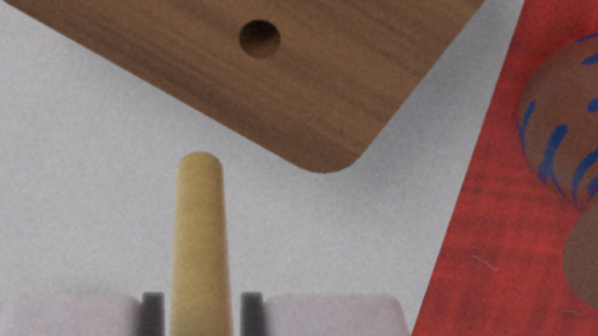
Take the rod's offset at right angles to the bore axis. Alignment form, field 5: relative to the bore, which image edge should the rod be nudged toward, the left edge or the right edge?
Right edge
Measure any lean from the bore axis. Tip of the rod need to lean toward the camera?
Yes
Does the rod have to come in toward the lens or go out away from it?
in
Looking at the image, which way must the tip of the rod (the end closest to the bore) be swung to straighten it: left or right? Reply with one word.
right
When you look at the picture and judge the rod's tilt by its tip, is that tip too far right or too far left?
The tip is too far left.
